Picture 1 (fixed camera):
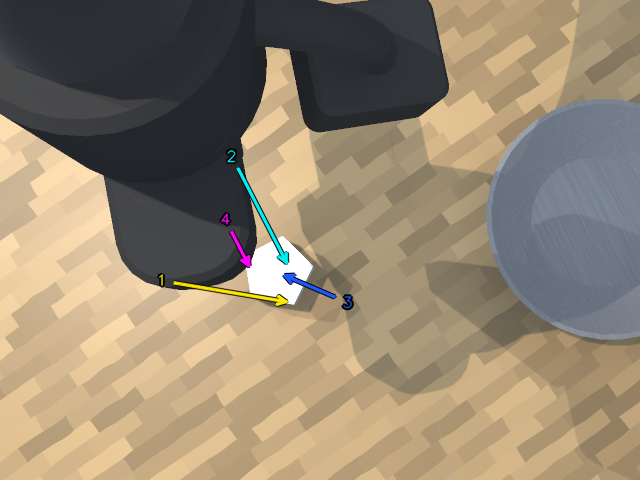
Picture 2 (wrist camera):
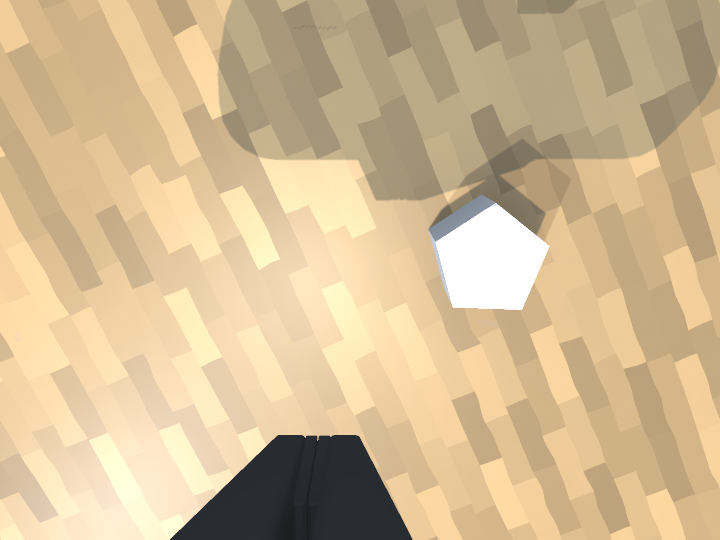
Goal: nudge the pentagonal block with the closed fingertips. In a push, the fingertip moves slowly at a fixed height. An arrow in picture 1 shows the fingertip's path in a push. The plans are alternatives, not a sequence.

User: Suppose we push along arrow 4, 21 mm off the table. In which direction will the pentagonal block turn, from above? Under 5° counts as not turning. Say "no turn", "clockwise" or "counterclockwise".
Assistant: counterclockwise

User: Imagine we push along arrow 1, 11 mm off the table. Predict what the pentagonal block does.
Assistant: It slides, and turns counterclockwise by about 30° (seen from above).

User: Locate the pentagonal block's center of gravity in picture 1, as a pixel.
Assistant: [278, 273]
